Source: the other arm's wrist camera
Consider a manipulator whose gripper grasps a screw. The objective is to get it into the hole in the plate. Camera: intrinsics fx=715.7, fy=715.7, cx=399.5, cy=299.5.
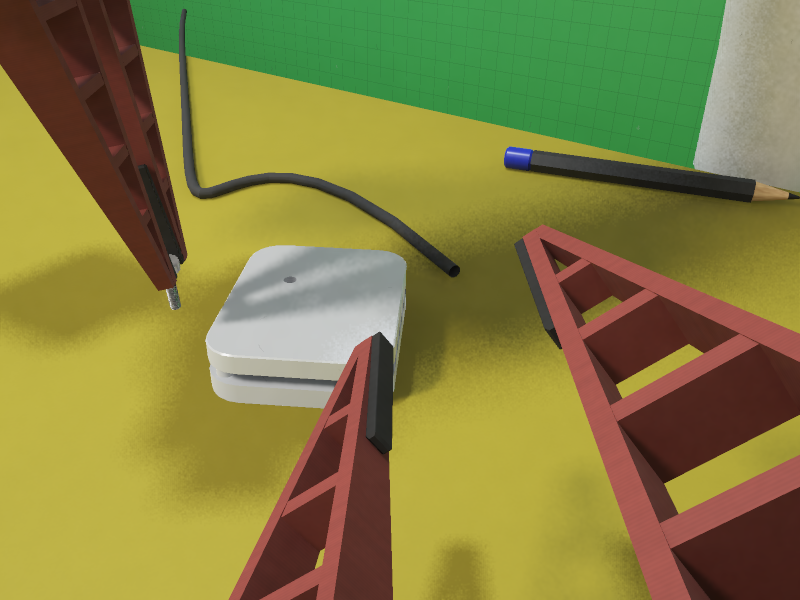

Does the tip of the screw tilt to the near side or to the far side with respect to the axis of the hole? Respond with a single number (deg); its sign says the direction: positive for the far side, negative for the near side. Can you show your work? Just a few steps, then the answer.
If it were straight, the screw would be seen about 60° from end-on
It's seen about 48° from end-on
Its rear end leans 60 - 48 = 12° to the near side, so its tip points to the far side
So: +12
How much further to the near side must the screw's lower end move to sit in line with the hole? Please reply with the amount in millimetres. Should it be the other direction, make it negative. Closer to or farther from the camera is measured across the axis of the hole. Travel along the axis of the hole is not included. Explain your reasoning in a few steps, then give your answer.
Tip at [175, 306], hole at [290, 279]
Gap along the axis ≈ 2.2 mm
Pushed straight in, it lands at [176, 313]
Its miss has a component of 21.1 px to the near side
Scale that way ≈ 1.7 px/mm
Offset = 21.1 / 1.7 = 12.4 mm
So: -12.4
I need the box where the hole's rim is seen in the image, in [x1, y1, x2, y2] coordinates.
[283, 276, 296, 283]
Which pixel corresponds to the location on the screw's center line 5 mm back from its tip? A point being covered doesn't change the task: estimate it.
[172, 293]
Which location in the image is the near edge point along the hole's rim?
[290, 282]
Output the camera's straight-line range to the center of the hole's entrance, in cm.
22.2 cm
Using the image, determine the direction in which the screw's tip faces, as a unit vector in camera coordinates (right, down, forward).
[-0.04, 0.73, 0.68]
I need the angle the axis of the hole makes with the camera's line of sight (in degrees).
61°
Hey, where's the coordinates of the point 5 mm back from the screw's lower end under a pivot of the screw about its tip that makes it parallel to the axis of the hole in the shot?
[173, 291]
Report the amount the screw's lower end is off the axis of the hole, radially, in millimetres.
35.5 mm
